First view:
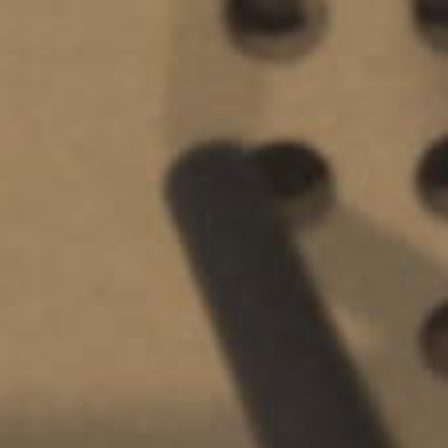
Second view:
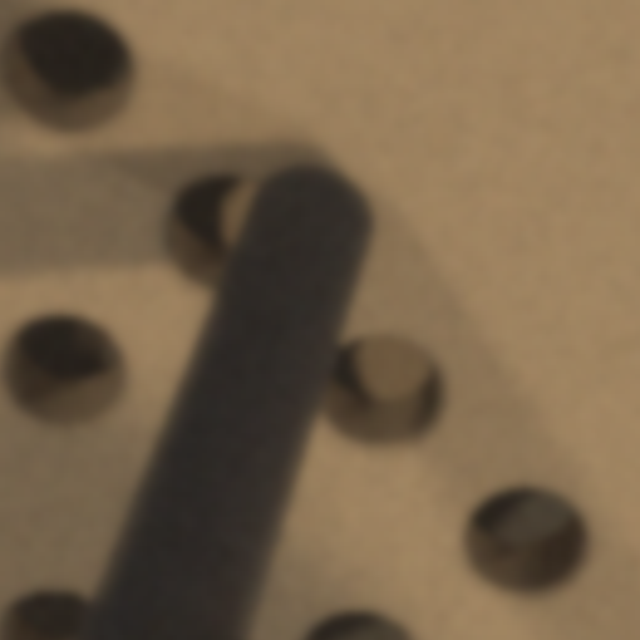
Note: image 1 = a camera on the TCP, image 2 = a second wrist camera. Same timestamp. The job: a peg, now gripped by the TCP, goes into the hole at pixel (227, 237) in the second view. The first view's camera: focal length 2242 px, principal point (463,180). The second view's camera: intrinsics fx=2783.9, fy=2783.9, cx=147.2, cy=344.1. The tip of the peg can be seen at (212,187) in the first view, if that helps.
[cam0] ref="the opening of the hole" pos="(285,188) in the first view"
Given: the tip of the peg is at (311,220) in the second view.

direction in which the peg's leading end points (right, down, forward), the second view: [0.21, -0.51, 0.84]
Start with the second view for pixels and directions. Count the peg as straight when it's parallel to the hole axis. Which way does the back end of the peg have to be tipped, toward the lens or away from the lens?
Toward the lens
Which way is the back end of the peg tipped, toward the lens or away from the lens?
Away from the lens
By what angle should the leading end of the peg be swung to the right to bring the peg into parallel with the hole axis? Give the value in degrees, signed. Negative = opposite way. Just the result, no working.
-7
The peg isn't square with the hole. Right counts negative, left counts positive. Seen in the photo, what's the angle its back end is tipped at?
7°
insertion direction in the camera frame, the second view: [0.08, -0.42, 0.90]
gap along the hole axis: 2.5 mm
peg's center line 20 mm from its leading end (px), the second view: (235,434)
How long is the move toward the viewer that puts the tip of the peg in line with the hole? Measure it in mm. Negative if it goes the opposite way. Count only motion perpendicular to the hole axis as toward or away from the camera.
-2.4
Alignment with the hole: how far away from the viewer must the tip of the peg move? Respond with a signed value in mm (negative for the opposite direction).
2.4
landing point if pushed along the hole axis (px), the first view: (212,172)
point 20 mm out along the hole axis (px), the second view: (203,411)
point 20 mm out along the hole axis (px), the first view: (293,323)
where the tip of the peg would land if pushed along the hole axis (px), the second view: (312,201)
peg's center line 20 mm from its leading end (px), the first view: (272,325)
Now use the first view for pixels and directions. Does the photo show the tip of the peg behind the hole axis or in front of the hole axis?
in front
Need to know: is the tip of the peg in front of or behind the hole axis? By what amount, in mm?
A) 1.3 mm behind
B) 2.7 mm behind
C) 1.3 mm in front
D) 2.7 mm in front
C
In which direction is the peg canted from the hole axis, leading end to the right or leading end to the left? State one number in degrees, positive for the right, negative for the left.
-10
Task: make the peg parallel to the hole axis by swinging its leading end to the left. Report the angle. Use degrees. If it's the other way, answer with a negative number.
-10
